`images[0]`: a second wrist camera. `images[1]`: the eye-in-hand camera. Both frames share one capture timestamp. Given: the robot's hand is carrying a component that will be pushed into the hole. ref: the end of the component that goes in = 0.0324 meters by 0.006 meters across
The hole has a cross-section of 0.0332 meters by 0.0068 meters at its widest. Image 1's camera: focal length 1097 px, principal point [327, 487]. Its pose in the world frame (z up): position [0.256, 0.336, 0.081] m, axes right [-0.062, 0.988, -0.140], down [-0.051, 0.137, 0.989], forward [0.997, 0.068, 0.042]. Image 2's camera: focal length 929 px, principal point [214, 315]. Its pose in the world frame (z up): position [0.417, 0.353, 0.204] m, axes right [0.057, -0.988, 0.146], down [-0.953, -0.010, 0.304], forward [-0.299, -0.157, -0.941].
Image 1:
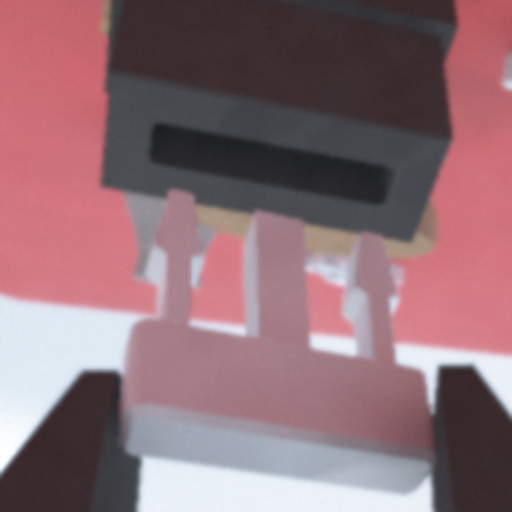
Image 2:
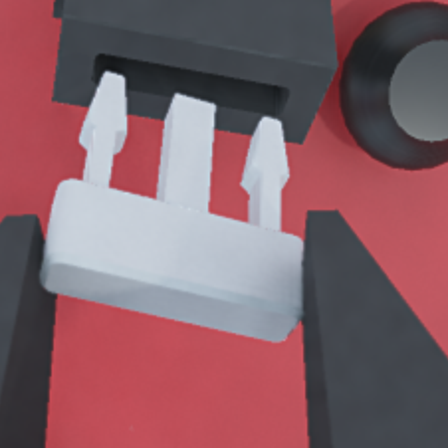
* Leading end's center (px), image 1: [273, 230]
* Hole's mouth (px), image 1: [272, 165]
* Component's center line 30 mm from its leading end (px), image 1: [279, 405]
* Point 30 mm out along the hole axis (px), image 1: [267, 326]
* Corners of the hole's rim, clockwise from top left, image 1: [152, 120], [397, 168], [384, 206], [147, 162]
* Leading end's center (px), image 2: [189, 110]
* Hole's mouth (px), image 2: [191, 86]
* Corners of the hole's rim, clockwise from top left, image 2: [95, 52], [292, 88], [280, 117], [90, 83]
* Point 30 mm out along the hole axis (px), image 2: [189, 224]
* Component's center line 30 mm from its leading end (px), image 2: [176, 259]
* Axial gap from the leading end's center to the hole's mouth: 9 mm
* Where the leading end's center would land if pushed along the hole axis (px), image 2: [190, 71]
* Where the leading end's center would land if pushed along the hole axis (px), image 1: [274, 184]
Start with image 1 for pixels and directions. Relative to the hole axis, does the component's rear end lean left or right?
Right
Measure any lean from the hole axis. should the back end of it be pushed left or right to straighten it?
left
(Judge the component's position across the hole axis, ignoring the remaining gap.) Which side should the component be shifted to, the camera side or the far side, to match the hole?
The camera side, 3 mm.
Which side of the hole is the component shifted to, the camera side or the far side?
The far side, 3 mm.
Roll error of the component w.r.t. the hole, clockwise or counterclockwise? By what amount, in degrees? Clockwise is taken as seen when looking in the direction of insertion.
Clockwise, 5 degrees
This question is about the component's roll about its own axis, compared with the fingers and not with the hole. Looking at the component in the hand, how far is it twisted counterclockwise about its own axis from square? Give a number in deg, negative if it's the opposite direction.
-20
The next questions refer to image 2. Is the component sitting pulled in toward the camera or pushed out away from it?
Pulled in toward the camera, 3 mm.
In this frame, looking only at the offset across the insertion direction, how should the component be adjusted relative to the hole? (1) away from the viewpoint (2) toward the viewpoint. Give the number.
1
